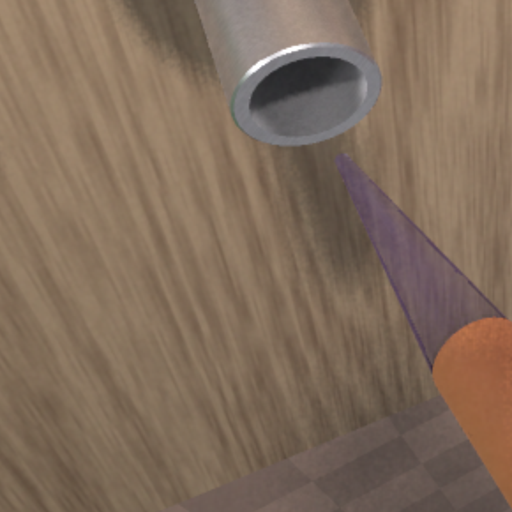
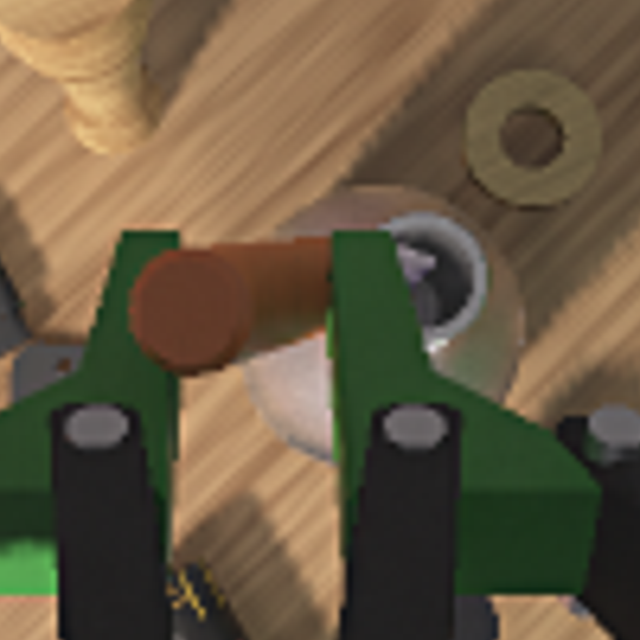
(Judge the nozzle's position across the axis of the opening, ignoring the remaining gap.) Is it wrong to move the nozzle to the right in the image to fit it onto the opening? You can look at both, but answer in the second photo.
No
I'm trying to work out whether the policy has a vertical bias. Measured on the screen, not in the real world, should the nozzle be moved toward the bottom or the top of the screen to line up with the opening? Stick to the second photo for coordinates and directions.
Bottom
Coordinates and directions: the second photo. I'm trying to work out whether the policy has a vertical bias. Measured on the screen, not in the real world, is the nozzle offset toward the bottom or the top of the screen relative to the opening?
Top
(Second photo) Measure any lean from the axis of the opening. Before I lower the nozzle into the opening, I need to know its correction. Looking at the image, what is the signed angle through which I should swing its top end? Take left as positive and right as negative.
-16°
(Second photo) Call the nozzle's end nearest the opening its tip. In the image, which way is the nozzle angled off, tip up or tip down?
Tip up
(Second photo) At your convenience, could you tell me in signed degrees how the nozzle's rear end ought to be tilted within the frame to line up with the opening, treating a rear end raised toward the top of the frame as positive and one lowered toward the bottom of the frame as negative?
+10°
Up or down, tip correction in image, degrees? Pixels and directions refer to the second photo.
Down 10°
